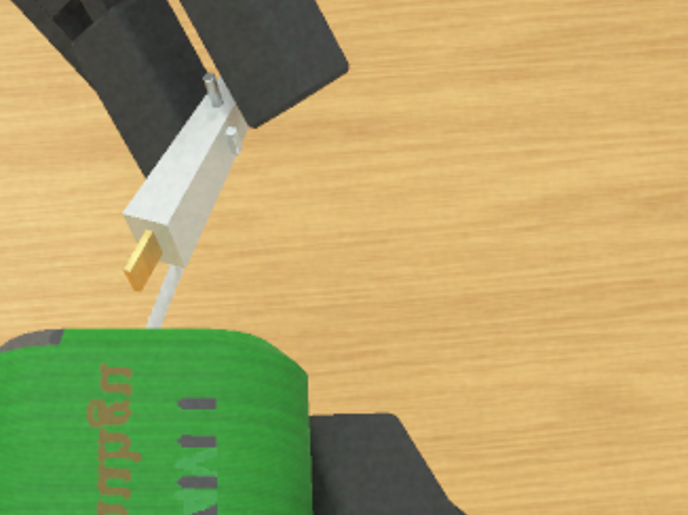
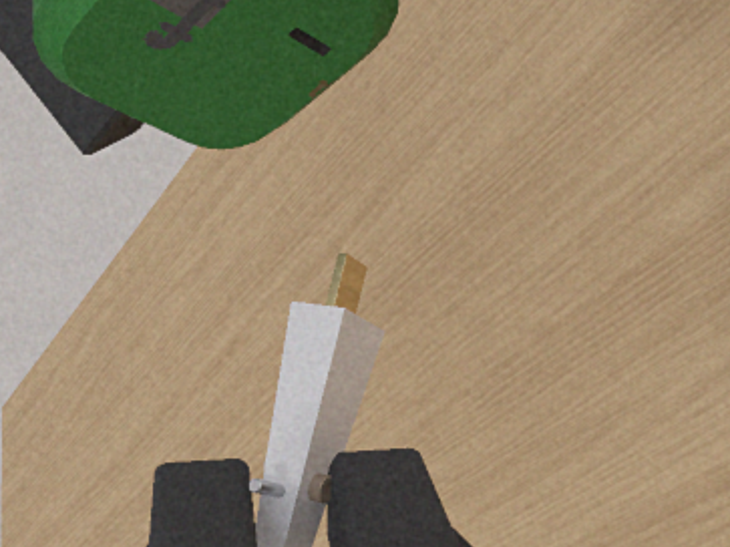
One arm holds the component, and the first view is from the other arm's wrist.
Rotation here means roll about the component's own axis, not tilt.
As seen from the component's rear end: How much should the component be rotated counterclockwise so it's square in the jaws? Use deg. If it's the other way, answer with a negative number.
-35
